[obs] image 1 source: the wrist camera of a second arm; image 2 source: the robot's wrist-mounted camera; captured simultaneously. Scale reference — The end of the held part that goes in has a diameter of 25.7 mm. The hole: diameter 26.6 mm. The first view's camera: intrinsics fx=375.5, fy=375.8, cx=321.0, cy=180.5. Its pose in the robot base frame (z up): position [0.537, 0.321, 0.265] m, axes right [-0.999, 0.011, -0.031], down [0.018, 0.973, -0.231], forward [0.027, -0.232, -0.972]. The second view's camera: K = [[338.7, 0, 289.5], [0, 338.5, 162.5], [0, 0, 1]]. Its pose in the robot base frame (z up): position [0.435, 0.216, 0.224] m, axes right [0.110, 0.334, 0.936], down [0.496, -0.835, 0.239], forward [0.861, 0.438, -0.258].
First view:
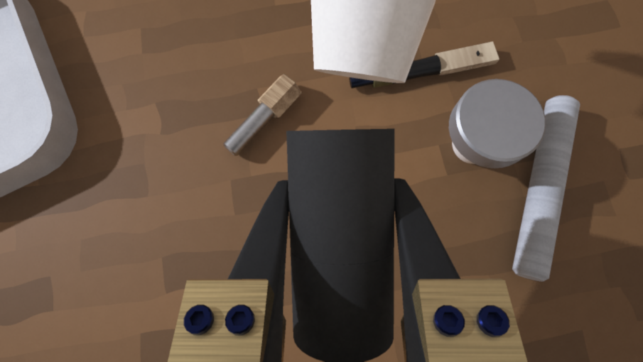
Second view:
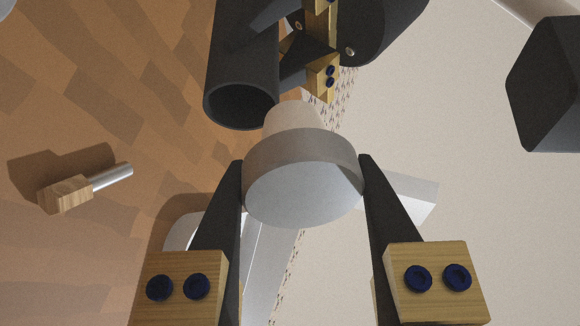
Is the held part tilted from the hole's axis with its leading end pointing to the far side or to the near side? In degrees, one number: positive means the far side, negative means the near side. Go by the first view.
5

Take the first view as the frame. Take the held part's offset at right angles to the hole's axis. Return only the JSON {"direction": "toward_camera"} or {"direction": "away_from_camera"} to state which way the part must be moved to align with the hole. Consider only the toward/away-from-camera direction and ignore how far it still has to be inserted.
{"direction": "away_from_camera"}
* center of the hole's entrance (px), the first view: (340, 129)
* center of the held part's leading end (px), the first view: (359, 76)
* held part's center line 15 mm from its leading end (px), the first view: (370, 2)
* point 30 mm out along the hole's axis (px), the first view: (338, 14)
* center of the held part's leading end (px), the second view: (292, 121)
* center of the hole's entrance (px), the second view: (241, 108)
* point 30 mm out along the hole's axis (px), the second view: (237, 177)
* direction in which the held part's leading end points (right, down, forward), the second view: [-0.10, -0.76, 0.64]
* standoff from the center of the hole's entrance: 11.4 mm
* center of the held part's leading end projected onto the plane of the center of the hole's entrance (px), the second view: (291, 97)
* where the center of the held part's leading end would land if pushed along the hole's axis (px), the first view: (359, 129)

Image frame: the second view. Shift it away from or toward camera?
Away
